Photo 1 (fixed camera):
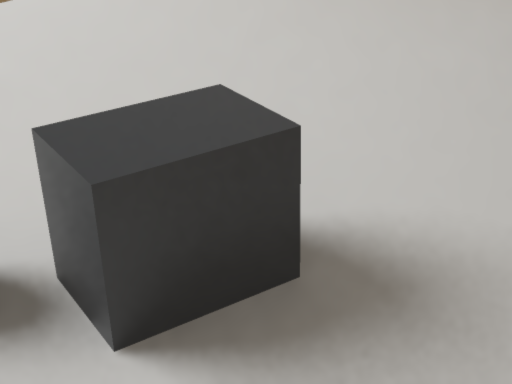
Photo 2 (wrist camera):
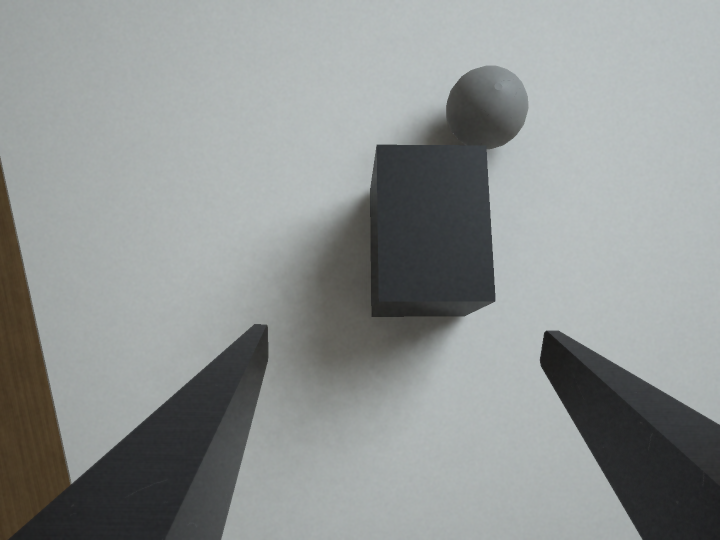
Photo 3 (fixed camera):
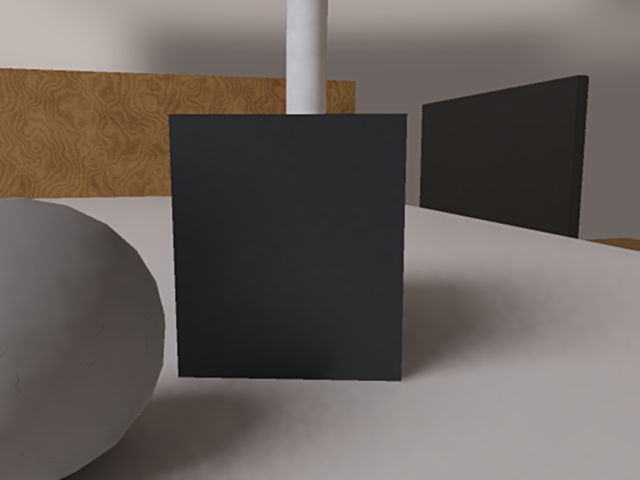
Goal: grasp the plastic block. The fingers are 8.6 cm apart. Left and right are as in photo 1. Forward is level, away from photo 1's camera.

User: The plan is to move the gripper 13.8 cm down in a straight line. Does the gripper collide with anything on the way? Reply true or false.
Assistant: false
